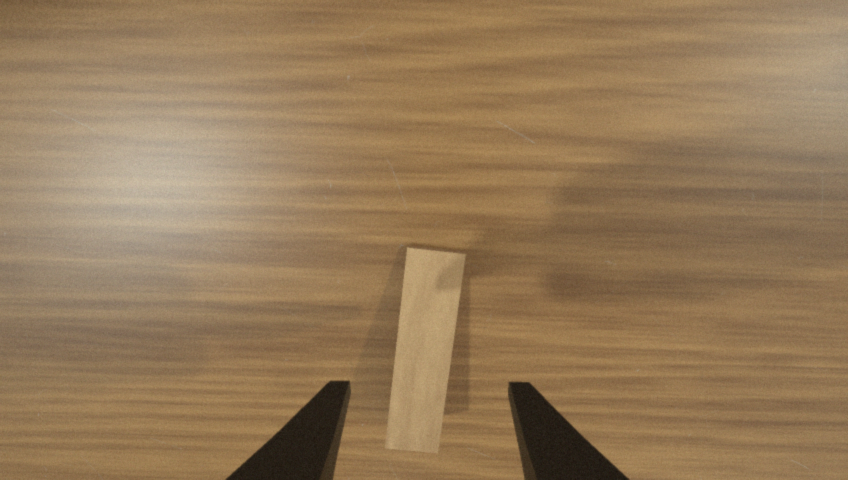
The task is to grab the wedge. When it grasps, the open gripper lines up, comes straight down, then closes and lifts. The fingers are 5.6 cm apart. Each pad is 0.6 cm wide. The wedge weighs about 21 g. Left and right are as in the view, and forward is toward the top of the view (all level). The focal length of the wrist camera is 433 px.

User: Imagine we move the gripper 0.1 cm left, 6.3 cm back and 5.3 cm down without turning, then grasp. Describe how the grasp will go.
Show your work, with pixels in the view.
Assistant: Open fingertips: (374, 408) and (481, 409)
Their height above the table: 0.5 cm
Way in: clear.
The fingers overlap it by 1.9 cm from their tips.
Width at the pads: 2.6 cm
Once gripped, the pads press on it head-on.
Weight: about 21 g
Center of mass: (420, 370), 2.8 cm horizontally from the middle of where it's gripped
The pads can hold that.
Answer: It's held firmly, and lifts cleanly.
